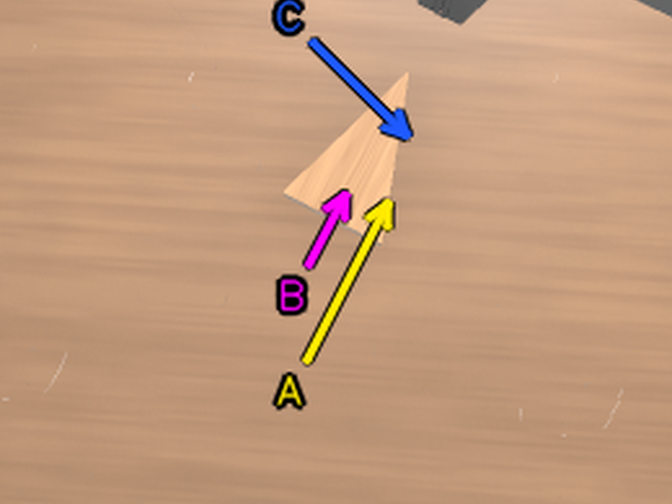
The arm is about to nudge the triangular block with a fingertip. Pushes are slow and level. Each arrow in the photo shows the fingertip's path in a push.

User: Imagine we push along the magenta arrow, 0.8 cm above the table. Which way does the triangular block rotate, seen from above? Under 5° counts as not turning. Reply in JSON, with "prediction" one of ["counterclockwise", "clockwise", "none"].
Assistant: {"prediction": "none"}
